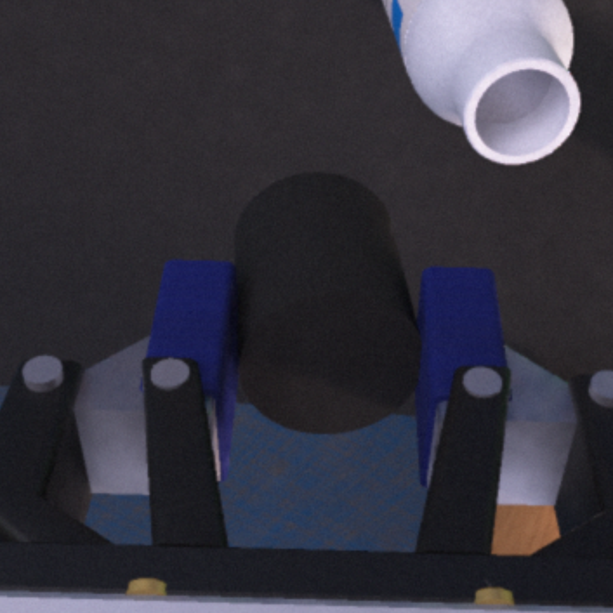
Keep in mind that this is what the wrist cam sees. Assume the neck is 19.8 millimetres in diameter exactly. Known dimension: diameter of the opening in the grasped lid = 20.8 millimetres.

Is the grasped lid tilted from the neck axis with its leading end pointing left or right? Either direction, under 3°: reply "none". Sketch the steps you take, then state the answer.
Leading end at (313, 240)
30 mm back along its center line: (331, 365)
If it were straight, that would be at (331, 365)
The difference has a component of 0.0 px left
At about 7.47 px/mm, that's 0.0 / 7.47 = 0.0 mm
Its tail end leans asin(0.0 / 30) = 0° that way
Answer: none
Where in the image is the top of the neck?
(522, 113)
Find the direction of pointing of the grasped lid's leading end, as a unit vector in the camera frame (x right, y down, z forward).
[-0.09, -0.60, 0.79]
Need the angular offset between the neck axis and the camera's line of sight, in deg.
31°
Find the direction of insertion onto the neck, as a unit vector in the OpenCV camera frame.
[-0.09, -0.60, 0.79]
